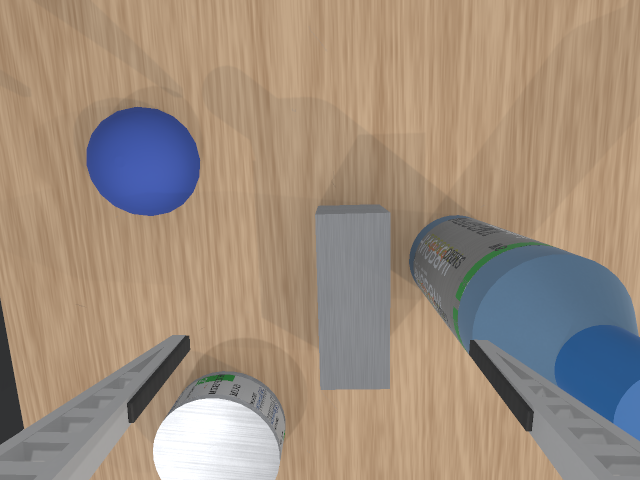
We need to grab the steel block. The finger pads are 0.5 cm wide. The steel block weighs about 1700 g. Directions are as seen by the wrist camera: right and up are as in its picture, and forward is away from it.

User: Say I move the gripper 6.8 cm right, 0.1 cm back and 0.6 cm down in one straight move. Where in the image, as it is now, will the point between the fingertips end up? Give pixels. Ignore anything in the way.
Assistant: (563, 367)

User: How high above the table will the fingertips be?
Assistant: 15.9 cm

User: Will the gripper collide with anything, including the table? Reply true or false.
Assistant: true

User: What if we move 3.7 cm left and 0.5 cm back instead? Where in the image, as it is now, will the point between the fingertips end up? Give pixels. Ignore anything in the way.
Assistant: (195, 349)

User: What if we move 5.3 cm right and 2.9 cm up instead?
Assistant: (509, 245)

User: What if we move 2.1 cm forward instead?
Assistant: (327, 328)
